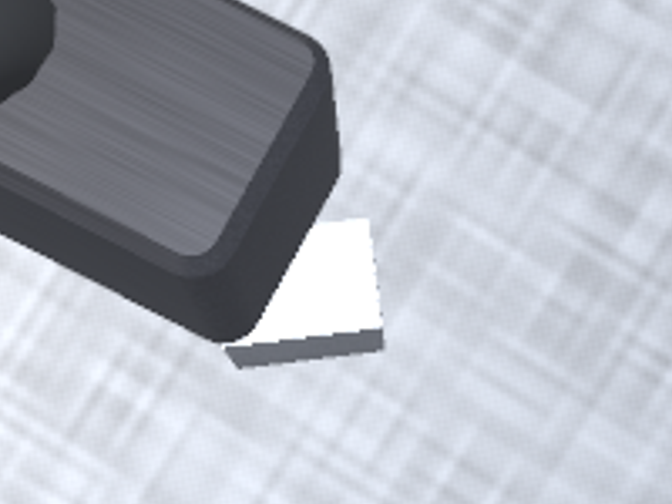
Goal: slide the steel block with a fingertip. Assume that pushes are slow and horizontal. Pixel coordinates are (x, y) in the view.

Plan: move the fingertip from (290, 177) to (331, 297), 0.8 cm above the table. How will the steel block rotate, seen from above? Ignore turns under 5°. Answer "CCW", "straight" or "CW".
CW
